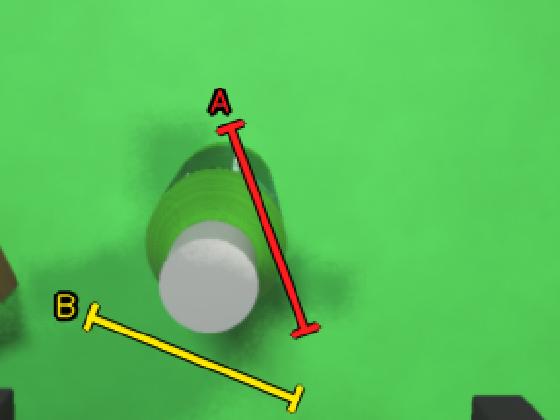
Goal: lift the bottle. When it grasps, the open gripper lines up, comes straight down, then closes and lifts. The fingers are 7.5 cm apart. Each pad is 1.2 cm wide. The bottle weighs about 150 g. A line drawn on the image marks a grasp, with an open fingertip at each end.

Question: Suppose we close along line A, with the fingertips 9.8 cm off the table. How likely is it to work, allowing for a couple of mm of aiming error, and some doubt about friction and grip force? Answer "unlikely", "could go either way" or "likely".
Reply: unlikely
